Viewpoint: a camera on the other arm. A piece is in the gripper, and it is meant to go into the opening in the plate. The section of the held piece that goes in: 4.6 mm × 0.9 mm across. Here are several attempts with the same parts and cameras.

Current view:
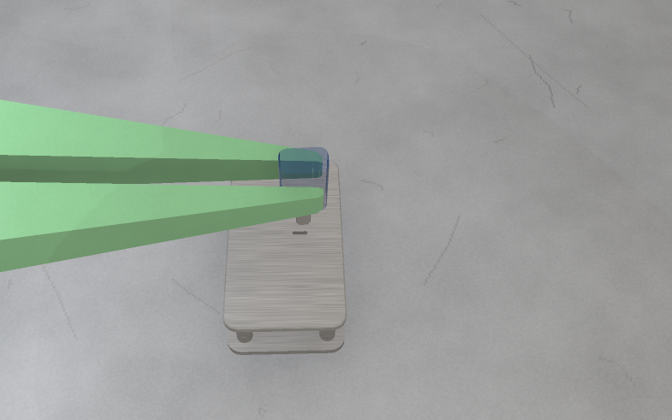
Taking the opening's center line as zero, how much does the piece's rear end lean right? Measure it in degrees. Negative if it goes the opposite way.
0

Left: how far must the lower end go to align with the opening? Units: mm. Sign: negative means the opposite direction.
1

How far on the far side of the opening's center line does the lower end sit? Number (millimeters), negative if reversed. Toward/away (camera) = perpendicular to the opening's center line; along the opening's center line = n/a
0

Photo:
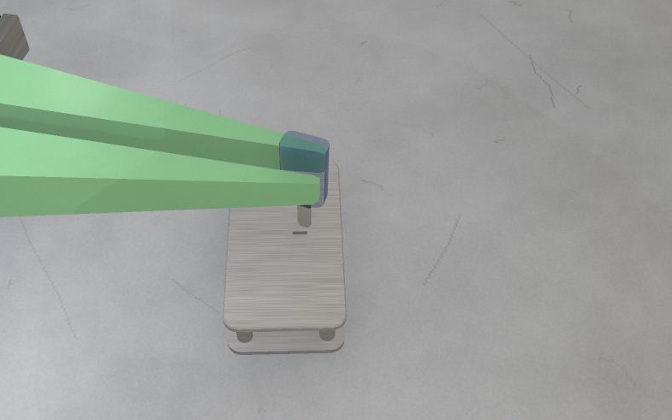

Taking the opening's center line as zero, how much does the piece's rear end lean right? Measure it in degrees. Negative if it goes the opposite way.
0

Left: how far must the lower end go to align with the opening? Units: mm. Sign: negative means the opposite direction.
1

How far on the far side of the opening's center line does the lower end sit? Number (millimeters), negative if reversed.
2

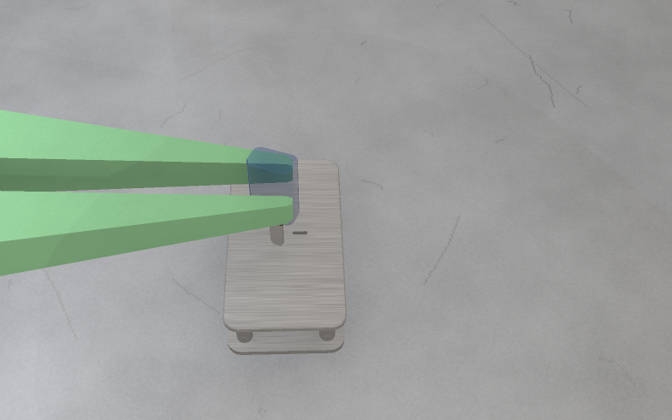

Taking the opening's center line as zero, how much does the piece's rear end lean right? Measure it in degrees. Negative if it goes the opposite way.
0

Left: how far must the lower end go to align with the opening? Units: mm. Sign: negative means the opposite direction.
-7

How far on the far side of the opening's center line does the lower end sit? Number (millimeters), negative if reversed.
-4

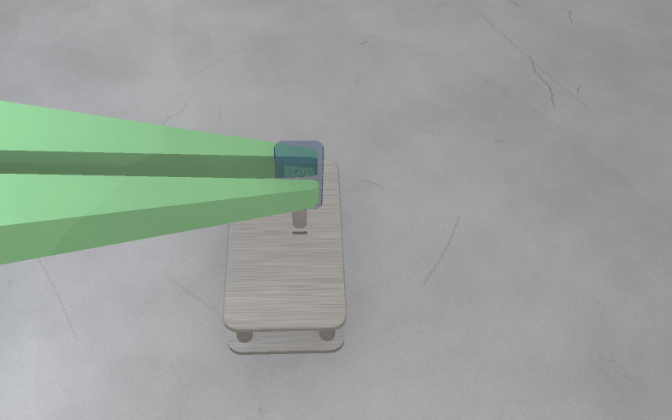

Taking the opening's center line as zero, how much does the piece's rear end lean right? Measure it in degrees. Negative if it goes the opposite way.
0

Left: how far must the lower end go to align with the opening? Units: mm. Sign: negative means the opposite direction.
0

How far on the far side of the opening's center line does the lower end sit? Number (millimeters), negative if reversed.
0

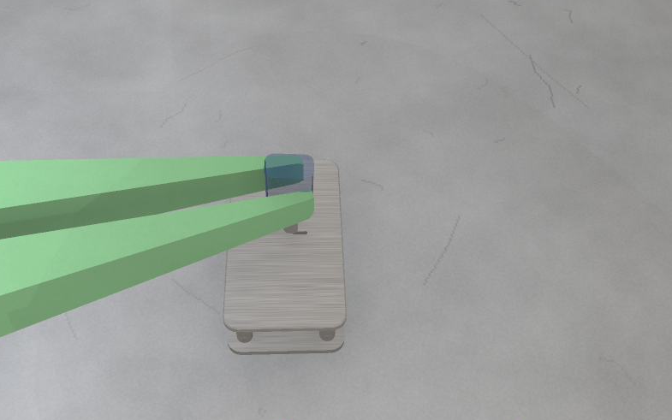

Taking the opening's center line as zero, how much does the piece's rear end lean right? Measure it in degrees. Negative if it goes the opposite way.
0

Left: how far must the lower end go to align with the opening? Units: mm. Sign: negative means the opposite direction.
-3

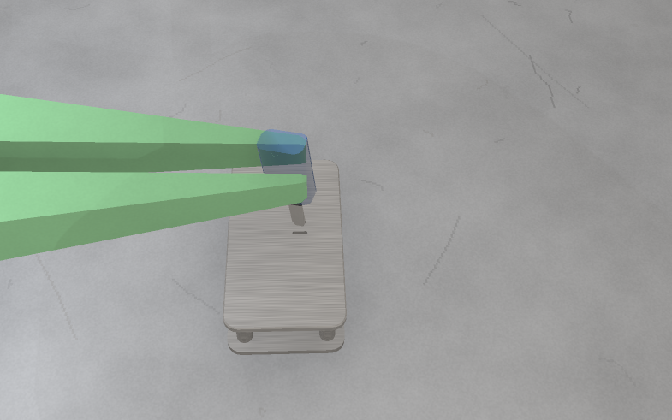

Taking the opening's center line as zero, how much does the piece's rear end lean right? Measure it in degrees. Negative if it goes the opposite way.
-7

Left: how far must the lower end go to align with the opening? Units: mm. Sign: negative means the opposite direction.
0

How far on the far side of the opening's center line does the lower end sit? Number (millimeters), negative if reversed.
0

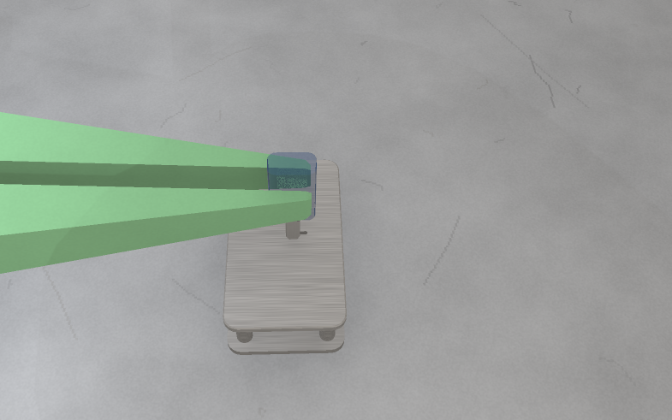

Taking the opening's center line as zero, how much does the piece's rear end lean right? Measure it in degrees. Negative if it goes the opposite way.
0

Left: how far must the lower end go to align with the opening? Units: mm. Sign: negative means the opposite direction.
-2

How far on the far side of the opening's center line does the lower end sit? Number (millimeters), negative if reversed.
-2

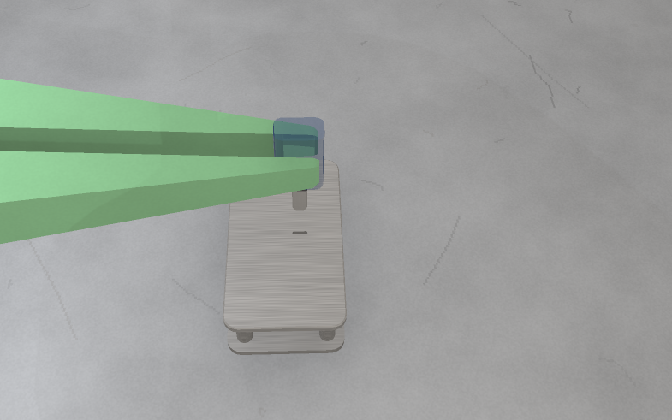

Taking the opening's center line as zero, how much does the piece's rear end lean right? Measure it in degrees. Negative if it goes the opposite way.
0

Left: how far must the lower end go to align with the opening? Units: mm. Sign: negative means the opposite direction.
0

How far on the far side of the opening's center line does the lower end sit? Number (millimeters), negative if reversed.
0
